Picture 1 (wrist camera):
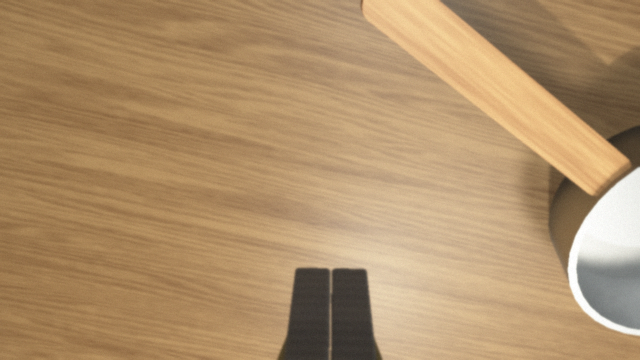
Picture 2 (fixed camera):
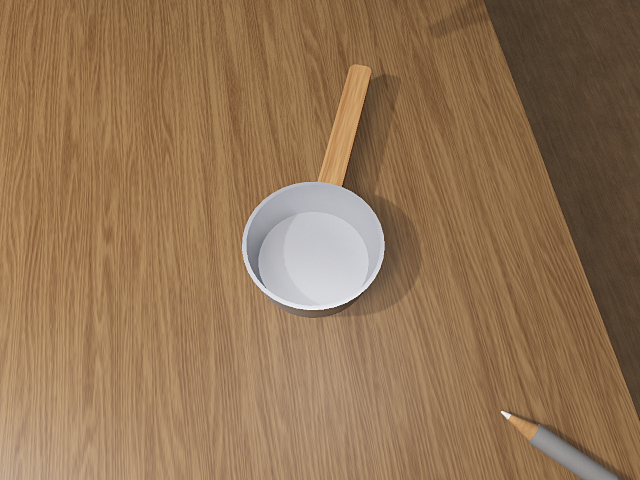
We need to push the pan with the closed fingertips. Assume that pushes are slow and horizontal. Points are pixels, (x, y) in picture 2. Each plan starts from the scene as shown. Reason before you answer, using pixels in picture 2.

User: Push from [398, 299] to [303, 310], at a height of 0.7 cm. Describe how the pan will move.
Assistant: Center of mass: [317, 240]
Looking along the push, its line passes 6.0 cm left of the center of mass.
Pushing on the left turns it clockwise.
Answer: It slides, and turns clockwise by about 40° (seen from above).

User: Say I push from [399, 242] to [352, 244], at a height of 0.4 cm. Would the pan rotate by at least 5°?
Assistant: Center of mass: [317, 240]
The line of the push goes through the center of mass.
That leaves almost no lever to turn it.
Answer: No.

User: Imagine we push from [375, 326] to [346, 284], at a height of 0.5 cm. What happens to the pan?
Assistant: Center of mass: [317, 240]
Looking along the push, its line passes 0.2 cm right of the center of mass.
That leaves almost no lever to turn it.
Answer: It slides along with almost no turn.
